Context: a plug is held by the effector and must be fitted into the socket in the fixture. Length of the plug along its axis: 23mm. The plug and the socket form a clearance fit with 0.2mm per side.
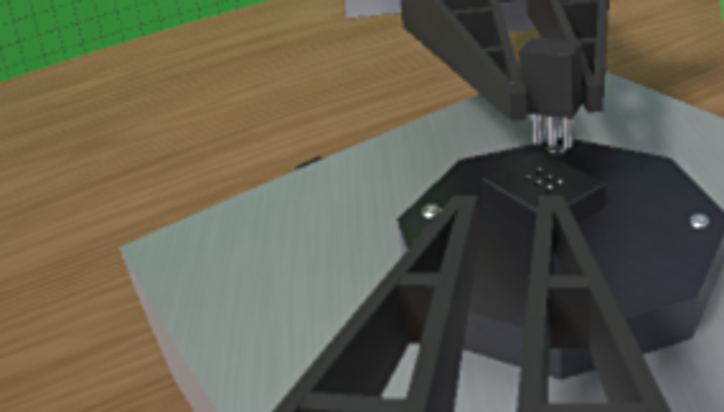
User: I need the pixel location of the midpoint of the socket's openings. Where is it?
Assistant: (543, 180)

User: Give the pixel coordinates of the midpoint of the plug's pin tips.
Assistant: (554, 140)

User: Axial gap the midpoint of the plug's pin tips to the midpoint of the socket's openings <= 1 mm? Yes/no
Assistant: No

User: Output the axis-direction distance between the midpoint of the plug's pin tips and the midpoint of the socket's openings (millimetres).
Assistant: 8.5 mm

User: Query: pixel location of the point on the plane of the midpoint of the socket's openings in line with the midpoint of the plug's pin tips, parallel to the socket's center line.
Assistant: (555, 173)

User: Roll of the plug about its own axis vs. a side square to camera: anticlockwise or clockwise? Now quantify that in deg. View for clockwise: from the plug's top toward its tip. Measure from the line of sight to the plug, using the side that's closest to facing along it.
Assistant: Hard to tell from this view: probably between 41° clockwise and 11° clockwise. I'd look again from closer, or from another side.

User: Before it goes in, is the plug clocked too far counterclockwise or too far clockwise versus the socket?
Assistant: counterclockwise

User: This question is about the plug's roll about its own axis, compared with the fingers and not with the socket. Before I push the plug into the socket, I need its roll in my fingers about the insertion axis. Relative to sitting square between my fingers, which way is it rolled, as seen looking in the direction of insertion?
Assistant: Clockwise

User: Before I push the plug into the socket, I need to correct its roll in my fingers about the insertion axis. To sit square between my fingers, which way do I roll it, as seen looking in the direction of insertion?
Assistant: Counterclockwise

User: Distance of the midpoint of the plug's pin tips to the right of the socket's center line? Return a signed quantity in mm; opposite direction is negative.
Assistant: 2.8

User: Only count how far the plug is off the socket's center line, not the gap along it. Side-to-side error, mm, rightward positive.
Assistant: 2.8 mm

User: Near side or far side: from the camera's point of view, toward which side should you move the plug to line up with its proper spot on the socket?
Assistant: Near side

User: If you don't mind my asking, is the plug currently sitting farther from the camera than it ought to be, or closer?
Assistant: farther
